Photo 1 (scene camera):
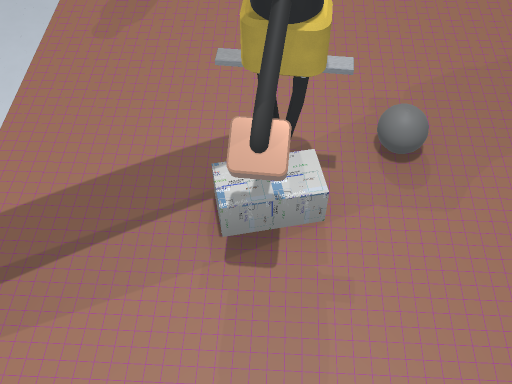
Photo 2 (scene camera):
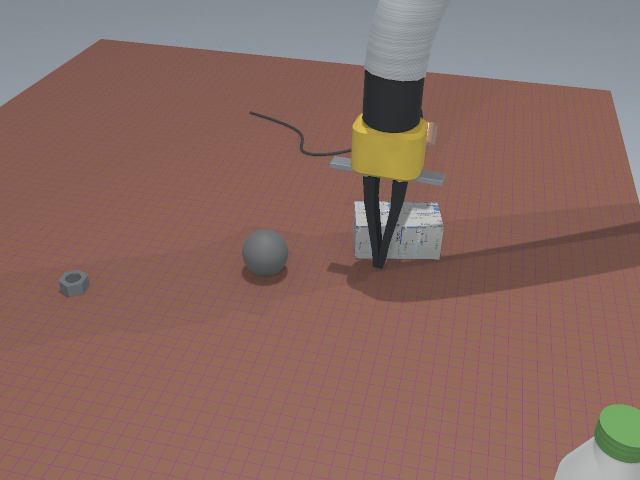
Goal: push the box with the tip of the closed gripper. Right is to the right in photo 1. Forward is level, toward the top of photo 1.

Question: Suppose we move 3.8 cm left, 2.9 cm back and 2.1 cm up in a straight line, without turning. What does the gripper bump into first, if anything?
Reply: The box
